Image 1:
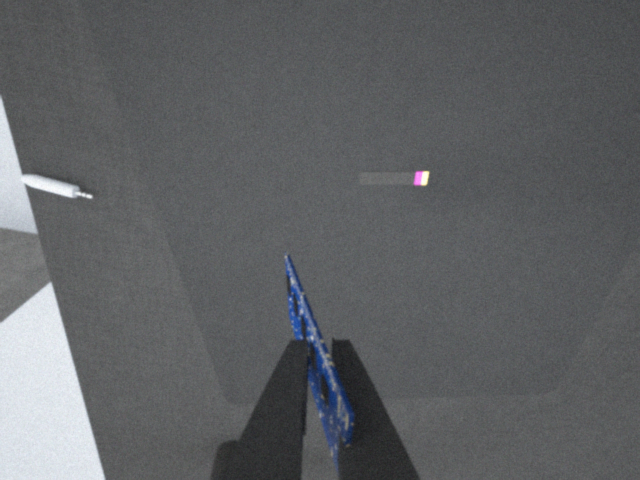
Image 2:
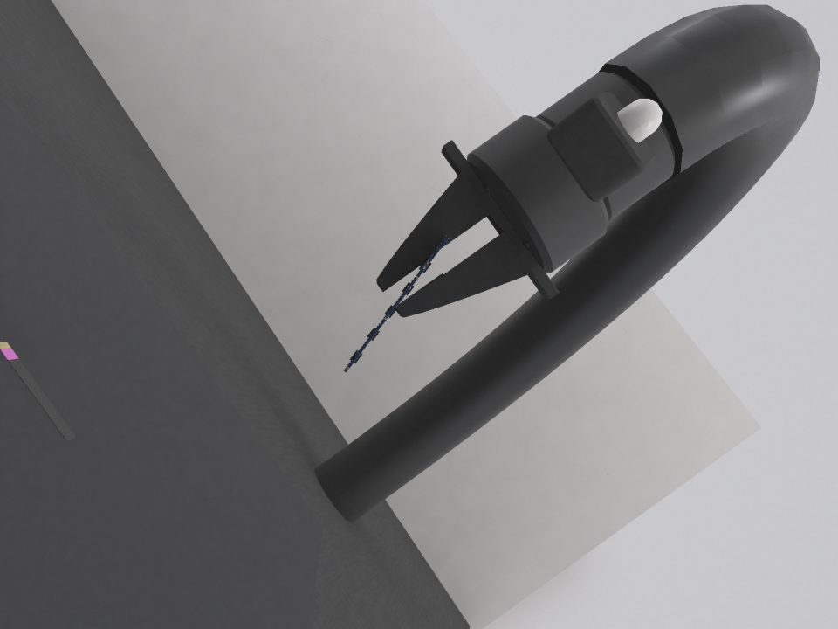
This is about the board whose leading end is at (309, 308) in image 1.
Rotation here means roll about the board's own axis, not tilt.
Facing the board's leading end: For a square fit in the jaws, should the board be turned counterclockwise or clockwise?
Clockwise
